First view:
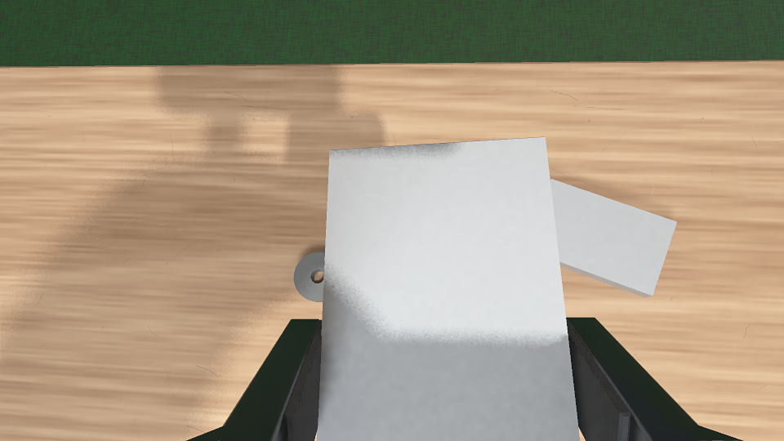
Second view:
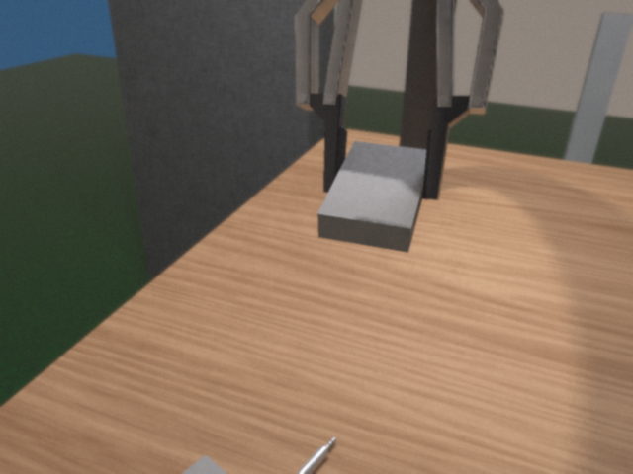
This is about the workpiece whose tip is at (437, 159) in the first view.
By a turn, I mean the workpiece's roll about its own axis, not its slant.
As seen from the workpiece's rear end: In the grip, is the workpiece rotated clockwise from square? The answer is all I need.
no
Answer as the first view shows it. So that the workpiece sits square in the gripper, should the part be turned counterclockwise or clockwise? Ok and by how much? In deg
clockwise, 5°
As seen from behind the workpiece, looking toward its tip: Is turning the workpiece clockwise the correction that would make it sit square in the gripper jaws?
yes
